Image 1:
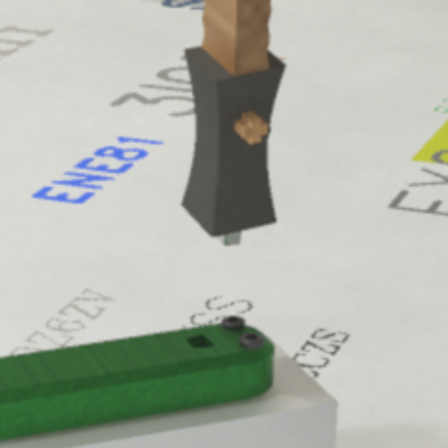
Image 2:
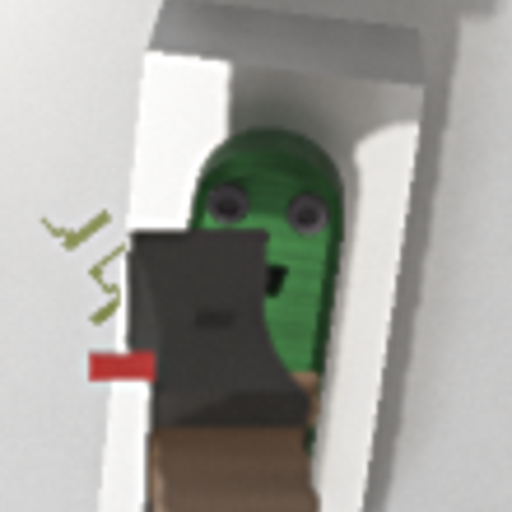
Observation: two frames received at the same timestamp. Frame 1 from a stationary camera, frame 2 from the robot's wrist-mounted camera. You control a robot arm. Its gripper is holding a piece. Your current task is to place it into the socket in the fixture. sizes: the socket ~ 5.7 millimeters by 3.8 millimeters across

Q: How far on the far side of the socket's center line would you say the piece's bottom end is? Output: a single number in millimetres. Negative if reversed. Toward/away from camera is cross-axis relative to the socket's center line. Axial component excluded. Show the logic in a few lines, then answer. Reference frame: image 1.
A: Image 1: tip at [227, 239], socket at [199, 342]
Image 2: tip at [191, 263], socket at [259, 278]
Let g be the gap along the axis, d the offset away from image 1's camera, and s the offset to the right in image 1
s ≈ 4.5 mm
In image 1 it looks 17.9 mm out along the axis: 0.91 g + 0.41 d = 17.9
In image 2 it looks -6.5 mm across the axis (right is positive): -0.92 d + 0.4 s = -6.5
Solving: g = 15.6 mm, d = 9.0 mm
=> 9.0

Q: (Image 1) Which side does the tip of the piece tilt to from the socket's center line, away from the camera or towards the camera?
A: away
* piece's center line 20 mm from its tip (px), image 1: [231, 135]
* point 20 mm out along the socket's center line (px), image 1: [201, 233]
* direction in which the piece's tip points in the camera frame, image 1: [0.02, 0.79, 0.61]
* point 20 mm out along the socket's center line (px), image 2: [250, 365]
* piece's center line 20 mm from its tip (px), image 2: [210, 371]
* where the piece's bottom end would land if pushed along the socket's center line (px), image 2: [203, 202]
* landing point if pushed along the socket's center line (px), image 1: [225, 321]
